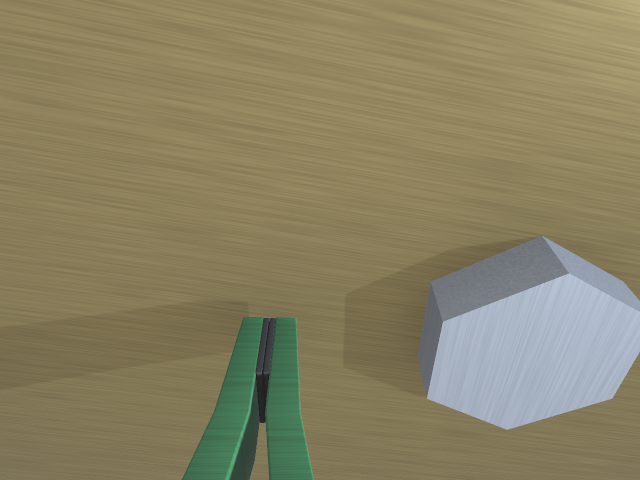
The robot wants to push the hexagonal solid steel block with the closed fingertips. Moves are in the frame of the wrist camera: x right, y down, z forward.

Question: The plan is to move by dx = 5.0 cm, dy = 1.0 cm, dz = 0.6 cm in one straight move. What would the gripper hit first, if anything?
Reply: The hexagonal solid steel block
